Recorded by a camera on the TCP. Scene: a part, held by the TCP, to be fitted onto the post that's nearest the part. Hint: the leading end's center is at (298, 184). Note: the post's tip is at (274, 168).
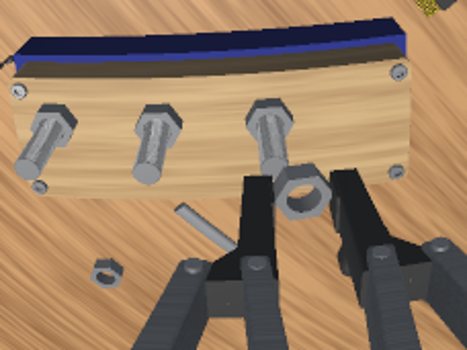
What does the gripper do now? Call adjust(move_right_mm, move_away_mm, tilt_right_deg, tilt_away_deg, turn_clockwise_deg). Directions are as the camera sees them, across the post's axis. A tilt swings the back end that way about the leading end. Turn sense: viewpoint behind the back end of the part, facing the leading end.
adjust(-6.9, -0.2, -6, -1, 0)
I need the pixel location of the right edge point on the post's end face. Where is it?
(289, 166)
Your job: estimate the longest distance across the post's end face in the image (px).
29
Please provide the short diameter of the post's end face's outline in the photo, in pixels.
23
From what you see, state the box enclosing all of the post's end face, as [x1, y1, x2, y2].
[260, 157, 289, 180]
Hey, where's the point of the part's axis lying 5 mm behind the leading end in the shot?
(301, 192)
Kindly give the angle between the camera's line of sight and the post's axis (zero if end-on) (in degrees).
33
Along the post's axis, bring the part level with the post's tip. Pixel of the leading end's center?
(295, 166)
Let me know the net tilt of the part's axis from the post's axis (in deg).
6
